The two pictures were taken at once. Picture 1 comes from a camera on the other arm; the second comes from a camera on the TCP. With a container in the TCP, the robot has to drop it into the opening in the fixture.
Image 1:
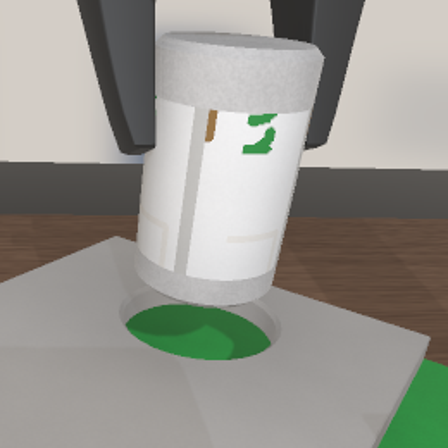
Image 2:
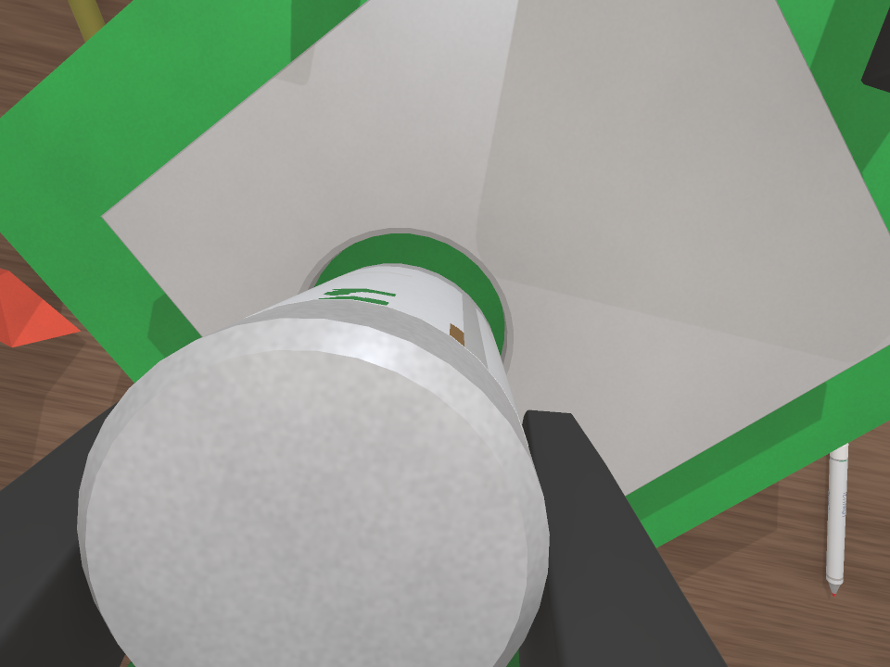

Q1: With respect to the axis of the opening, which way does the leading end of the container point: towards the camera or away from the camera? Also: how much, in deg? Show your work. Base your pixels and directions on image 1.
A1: If it were straight, the container would be seen about 66° from end-on
It's seen about 62° from end-on
Its back end leans 66 - 62 = 4° towards the camera, so its leading end points away from the camera
So: 4° away
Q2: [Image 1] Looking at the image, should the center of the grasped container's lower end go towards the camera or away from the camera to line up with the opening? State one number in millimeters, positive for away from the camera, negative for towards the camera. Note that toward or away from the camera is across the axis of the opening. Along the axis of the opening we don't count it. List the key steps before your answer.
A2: Image 1: leading end at x=201, y=275, opening at x=198, y=315
Image 2: leading end at x=395, y=365, opening at x=401, y=340
Let g be the gap along the axis, d the offset away from image 1's camera, and s the offset to the right in image 1
s ≈ -0.6 mm
In image 1 it looks 11.4 mm out along the axis: 0.88 g + 0.47 d = 11.4
In image 2 it looks 4.8 mm out along the axis: 0.29 g + 0.95 d - 0.13 s = 4.8
Solving: g = 12.3 mm, d = 1.2 mm
So: -1.2
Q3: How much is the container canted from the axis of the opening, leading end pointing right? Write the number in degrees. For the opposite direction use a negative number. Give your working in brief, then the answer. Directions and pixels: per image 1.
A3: Leading end at x=201, y=275
50 mm back along its center line: x=230, y=94
If it were straight, that would be at x=223, y=91
The difference has a component of 7.1 px right
At about 4.17 px/mm, that's 7.1 / 4.17 = 1.7 mm
Its back end leans asin(1.7 / 50) = 2° that way, so its leading end points left
So: -2
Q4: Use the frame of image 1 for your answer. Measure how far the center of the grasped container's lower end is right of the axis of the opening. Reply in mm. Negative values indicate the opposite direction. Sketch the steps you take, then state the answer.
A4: Leading end at x=201, y=275, opening at x=198, y=315
Gap along the axis ≈ 12.3 mm
Pushed straight in, it lands at x=197, y=313
Its miss has a component of 2.0 px left
Scale that way ≈ 3.45 px/mm
Offset = 2.0 / 3.45 = 0.6 mm
So: -0.6
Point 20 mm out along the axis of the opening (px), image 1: x=206, y=252
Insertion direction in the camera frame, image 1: [-0.04, 0.91, 0.42]
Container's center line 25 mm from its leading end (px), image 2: x=376, y=409
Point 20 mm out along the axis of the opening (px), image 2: x=390, y=372
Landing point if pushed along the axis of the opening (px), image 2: x=401, y=346
